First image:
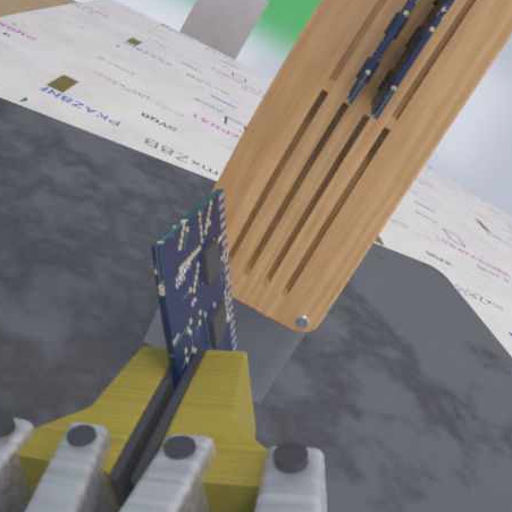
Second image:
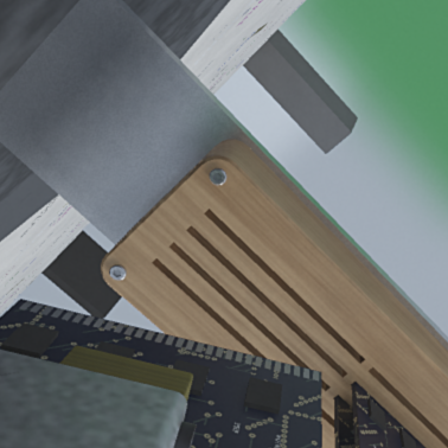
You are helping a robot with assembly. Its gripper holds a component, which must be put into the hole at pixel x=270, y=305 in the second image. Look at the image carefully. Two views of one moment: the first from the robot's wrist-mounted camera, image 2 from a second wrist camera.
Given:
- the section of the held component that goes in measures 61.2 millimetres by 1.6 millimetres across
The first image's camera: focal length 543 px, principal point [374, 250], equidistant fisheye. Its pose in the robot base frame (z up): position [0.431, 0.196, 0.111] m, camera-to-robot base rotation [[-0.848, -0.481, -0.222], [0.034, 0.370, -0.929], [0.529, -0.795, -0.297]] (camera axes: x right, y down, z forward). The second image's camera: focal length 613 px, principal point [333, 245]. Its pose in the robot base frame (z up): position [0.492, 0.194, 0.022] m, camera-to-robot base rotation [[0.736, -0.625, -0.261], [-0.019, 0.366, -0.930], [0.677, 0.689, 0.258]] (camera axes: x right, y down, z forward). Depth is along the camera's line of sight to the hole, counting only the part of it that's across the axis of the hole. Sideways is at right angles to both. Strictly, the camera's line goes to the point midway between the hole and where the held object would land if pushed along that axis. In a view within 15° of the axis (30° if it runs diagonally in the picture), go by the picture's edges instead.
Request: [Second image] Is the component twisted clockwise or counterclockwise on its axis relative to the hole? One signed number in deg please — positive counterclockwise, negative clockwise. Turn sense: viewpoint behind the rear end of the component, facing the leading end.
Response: +31
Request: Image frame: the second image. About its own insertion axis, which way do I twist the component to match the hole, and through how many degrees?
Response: Clockwise, through 31 degrees.
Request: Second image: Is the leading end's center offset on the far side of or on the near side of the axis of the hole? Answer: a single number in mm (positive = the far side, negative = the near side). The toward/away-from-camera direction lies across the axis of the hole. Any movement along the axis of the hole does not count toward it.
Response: -8.0
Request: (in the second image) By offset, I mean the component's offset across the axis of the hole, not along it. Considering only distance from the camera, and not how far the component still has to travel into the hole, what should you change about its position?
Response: Move it farther from the camera
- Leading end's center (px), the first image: [231, 317]
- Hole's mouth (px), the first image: [292, 193]
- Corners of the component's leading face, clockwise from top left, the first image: [217, 193], [224, 193], [246, 418], [240, 418]
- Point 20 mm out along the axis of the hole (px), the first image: [281, 212]
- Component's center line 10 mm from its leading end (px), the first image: [219, 338]
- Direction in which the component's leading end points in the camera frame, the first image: [0.01, -0.34, 0.94]
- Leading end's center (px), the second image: [174, 339]
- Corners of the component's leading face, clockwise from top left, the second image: [26, 299], [317, 370], [314, 376], [25, 306]
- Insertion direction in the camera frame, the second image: [-0.01, -0.35, 0.94]
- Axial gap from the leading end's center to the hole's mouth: 44.3 mm
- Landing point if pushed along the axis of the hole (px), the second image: [213, 258]
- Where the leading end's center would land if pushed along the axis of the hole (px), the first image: [264, 250]
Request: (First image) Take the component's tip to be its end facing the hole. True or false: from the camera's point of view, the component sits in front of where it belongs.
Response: False
